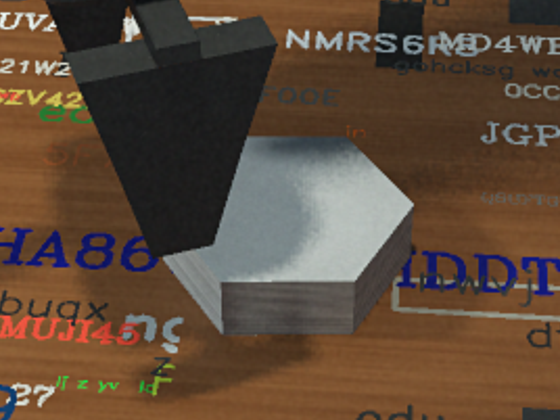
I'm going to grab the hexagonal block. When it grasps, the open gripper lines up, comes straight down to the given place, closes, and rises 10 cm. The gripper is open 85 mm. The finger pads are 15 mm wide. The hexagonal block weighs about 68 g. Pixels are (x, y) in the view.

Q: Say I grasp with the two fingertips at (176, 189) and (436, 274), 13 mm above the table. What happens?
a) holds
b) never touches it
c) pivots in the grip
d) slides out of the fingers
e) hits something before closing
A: a
